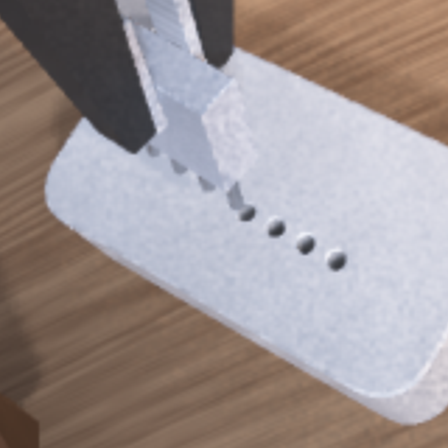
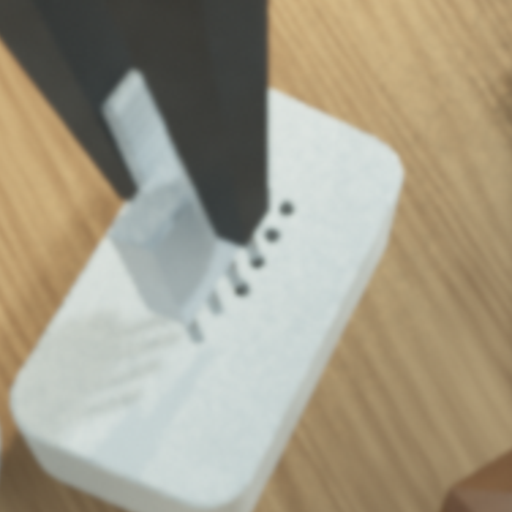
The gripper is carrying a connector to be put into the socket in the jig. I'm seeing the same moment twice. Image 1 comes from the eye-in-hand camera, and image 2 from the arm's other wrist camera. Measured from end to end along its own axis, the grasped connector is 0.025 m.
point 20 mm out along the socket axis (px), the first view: x=240, y=179
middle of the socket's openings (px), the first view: x=290, y=235
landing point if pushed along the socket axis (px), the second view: x=227, y=319
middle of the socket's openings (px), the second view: x=263, y=248
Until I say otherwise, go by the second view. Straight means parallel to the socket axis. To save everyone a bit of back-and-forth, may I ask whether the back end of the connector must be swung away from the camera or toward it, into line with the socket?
Toward
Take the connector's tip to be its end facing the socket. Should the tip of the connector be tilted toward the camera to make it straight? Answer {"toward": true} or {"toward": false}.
{"toward": false}
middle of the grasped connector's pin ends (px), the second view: x=226, y=295
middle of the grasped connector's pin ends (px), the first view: x=194, y=177
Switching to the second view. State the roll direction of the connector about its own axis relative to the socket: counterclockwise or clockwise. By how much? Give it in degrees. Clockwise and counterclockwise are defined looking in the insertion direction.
clockwise, 4°
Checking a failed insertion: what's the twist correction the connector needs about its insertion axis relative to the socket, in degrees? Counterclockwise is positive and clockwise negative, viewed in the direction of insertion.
4°
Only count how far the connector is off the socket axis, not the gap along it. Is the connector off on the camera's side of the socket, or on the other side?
the camera's side
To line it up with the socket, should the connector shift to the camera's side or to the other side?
the other side
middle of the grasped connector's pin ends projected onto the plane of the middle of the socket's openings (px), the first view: x=215, y=197
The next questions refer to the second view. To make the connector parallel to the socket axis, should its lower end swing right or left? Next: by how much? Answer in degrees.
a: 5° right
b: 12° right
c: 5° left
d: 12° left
d
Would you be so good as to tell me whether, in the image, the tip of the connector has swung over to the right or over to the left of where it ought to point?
It has swung 12° over to the right.
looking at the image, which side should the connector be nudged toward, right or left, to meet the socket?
right
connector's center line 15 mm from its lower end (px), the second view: x=199, y=228
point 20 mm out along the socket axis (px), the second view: x=266, y=174
